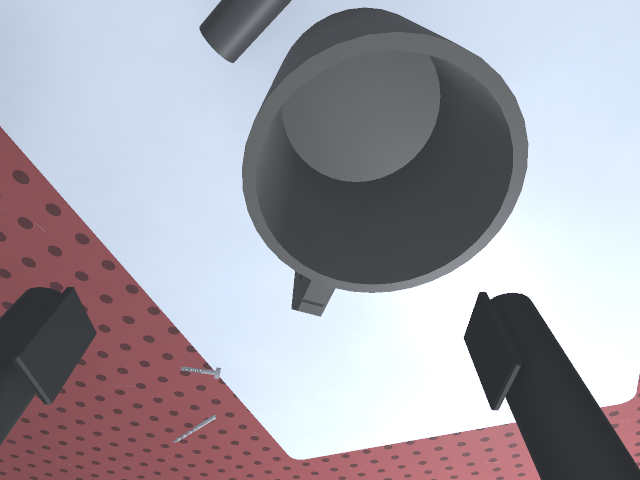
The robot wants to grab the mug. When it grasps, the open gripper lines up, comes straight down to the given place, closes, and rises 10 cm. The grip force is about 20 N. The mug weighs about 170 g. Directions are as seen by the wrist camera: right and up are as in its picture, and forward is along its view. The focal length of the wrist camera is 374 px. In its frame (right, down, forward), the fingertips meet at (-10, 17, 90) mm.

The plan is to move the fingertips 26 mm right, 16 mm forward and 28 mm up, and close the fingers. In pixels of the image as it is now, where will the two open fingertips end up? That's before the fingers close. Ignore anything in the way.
(215, 201) and (540, 204)

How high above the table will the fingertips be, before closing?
70 mm

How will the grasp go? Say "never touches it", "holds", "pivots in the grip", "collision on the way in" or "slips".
holds
